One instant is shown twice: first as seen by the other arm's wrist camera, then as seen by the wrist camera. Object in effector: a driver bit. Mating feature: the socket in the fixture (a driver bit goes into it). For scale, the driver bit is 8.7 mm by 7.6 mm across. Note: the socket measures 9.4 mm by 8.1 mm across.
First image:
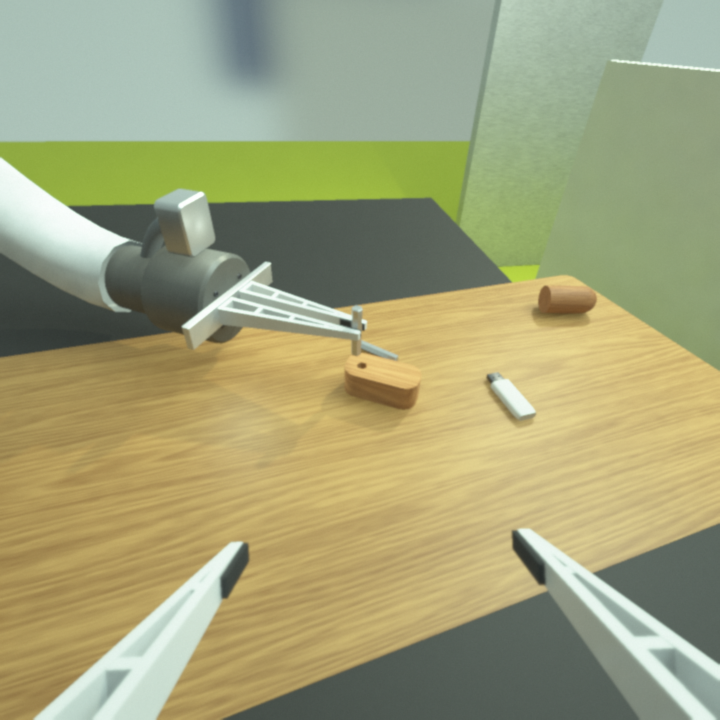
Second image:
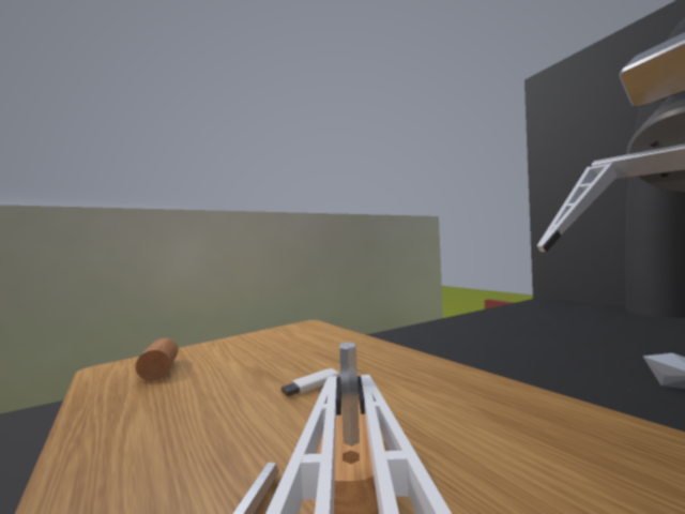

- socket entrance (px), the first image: (361, 365)
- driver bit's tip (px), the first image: (355, 353)
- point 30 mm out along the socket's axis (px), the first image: (363, 336)
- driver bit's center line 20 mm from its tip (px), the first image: (356, 333)
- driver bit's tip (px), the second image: (351, 440)
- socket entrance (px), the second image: (350, 456)
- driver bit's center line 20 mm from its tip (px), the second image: (349, 397)
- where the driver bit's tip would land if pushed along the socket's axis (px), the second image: (352, 465)
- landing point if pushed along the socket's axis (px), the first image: (355, 364)
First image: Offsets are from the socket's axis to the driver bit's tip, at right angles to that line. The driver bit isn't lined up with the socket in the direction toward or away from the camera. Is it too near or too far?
Too far
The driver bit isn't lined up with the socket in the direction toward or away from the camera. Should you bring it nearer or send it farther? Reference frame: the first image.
Nearer
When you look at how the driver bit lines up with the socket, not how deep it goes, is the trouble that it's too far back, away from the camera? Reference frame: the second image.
No
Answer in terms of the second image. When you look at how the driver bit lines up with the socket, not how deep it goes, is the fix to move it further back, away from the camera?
Yes
